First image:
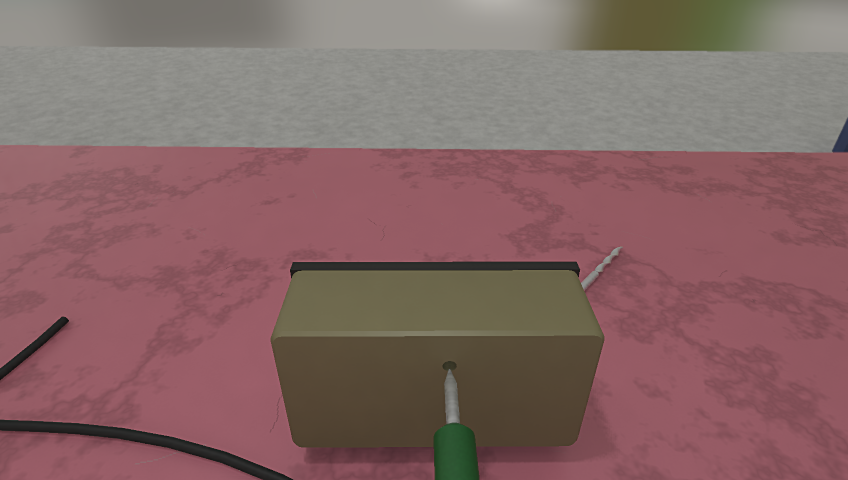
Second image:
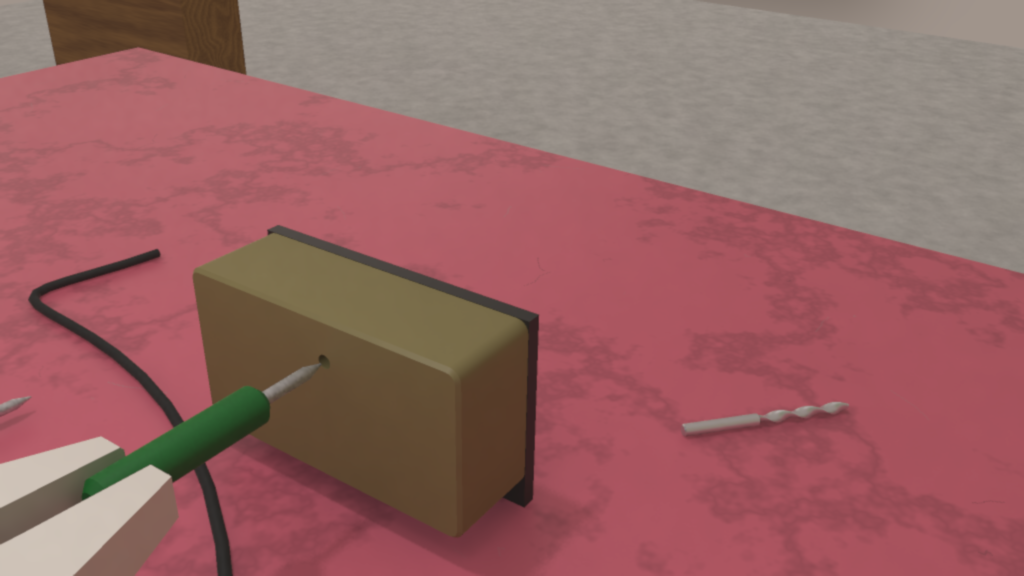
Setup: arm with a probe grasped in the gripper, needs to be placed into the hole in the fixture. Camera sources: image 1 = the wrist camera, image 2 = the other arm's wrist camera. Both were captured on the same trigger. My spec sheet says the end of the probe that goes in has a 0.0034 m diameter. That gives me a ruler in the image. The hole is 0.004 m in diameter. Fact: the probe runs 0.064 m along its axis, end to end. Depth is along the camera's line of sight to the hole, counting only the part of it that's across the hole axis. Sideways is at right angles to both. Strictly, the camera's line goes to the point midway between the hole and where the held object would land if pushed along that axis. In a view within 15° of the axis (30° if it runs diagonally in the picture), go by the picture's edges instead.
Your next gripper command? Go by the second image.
It's lined up and straight, so guide it straight in.
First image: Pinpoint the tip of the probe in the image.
(449, 369)
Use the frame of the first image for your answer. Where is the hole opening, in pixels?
(449, 366)
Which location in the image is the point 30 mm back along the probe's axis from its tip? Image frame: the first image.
(456, 470)
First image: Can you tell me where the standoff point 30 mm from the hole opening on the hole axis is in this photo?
(456, 465)
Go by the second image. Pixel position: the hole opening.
(324, 361)
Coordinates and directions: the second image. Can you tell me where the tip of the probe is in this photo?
(320, 364)
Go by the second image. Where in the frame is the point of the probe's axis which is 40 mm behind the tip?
(189, 445)
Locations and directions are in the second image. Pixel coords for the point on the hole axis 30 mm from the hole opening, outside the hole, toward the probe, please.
(229, 420)
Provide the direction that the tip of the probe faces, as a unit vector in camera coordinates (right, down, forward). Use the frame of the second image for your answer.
[0.56, -0.38, 0.73]
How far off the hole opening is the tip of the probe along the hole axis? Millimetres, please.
1.1 mm
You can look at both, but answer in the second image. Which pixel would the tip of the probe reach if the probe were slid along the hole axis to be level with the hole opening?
(324, 362)
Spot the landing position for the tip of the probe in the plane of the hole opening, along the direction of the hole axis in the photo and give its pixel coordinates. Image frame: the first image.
(449, 366)
